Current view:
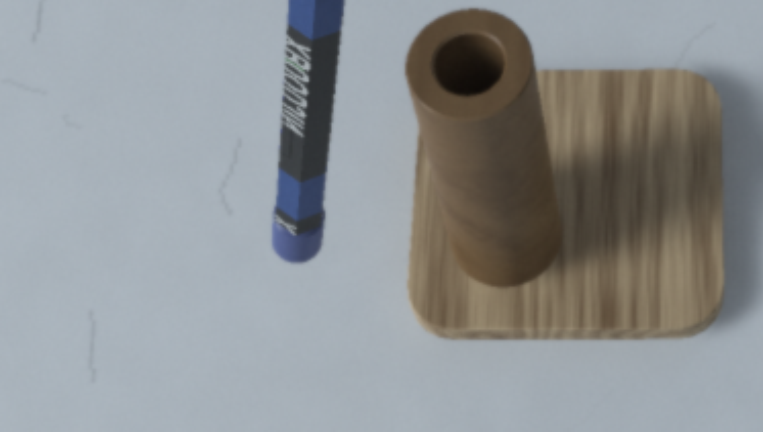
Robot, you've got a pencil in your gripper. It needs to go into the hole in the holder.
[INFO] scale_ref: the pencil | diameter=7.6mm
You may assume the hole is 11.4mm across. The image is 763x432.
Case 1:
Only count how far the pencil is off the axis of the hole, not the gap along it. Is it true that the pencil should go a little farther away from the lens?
Yes
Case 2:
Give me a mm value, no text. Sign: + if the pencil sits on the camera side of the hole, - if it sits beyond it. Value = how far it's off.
23.0
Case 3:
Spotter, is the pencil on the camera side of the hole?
Yes
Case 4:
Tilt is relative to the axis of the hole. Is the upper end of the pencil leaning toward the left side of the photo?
No
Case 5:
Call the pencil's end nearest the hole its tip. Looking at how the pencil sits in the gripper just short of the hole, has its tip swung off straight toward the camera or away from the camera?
Its tip has swung 4.3° away from the camera.
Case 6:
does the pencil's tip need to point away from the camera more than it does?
no
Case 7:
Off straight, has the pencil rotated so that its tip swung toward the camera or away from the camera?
Away from the camera
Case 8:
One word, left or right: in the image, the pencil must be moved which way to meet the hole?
right
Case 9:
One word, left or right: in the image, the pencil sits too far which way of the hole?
left
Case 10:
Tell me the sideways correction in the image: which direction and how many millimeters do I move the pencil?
Right, 33.5 mm
